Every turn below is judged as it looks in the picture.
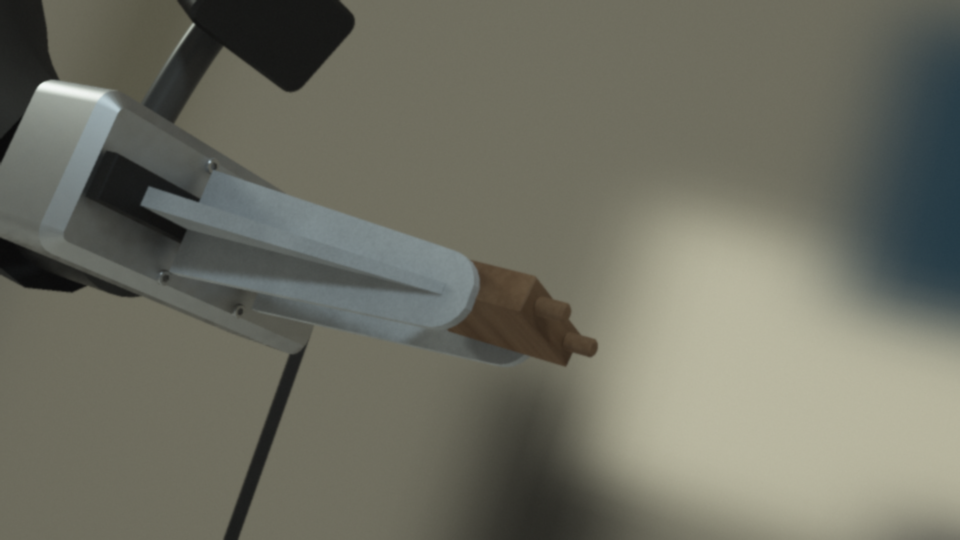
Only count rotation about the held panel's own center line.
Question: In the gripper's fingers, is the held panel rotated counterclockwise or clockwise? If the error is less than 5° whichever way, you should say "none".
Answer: Clockwise
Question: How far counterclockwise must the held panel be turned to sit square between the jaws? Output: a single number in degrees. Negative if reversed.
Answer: 10
